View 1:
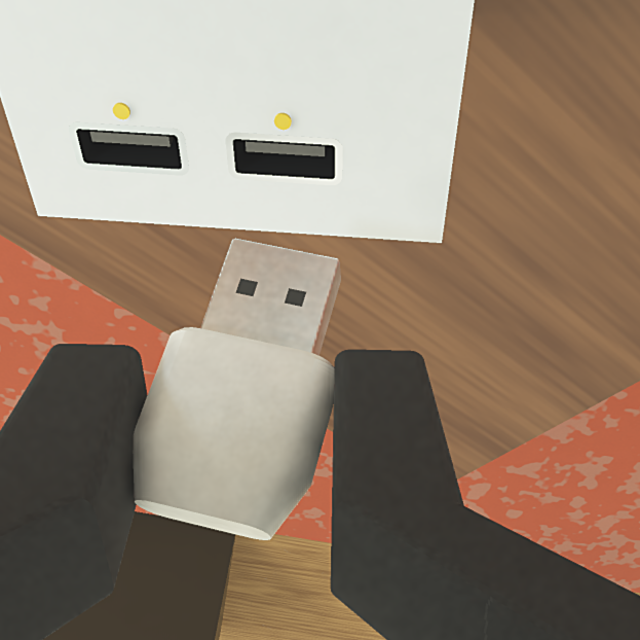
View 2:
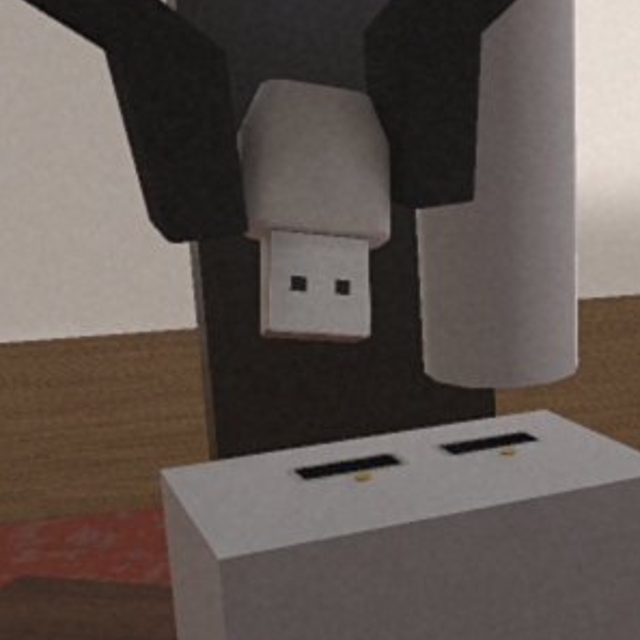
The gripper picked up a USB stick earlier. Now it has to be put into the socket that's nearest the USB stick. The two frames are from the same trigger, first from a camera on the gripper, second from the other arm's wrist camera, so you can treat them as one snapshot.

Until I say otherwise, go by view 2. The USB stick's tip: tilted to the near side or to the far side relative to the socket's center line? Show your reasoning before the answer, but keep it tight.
If it were straight, the USB stick would be seen about 80° from end-on
It's seen about 100° from end-on
Its back end leans 100 - 80 = 20° to the far side, so its tip points to the near side
=> near side
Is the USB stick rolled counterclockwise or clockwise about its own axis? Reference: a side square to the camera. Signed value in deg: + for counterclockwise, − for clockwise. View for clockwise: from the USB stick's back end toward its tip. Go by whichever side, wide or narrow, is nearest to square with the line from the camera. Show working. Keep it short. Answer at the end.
Across its tip, its midline runs from (264, 333) to (363, 339)
Square to the camera, that would run from (262, 336) to (366, 337)
So it's rolled about 16° counterclockwise
=> 16
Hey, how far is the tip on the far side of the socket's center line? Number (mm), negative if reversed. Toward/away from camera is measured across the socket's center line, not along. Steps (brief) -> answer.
View 2: tip at (315, 336), socket at (348, 467)
View 1: tip at (287, 258), socket at (284, 159)
Let g be the gap along the axis, d the offset away from view 2's camera, and s the offset to the right in view 2
s ≈ -2.9 mm
In view 2 it looks 15.6 mm out along the axis: 0.96 g + 0.3 d = 15.6
In view 1 it looks 10.1 mm out along the axis: 0.56 g + 0.83 d - 0.05 s = 10.1
Solving: g = 15.8 mm, d = 1.3 mm
=> 1.3
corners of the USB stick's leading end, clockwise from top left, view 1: (232, 236), (340, 257), (341, 279), (238, 258)
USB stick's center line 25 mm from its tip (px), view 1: (218, 472)
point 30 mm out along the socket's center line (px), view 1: (243, 334)
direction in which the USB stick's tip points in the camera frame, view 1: [0.24, -0.89, 0.40]
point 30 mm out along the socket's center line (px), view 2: (332, 215)
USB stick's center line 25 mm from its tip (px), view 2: (315, 132)
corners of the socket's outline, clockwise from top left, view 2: (292, 470), (389, 454), (403, 464), (304, 480)
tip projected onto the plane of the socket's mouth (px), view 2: (324, 465)
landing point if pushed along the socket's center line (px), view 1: (304, 175)
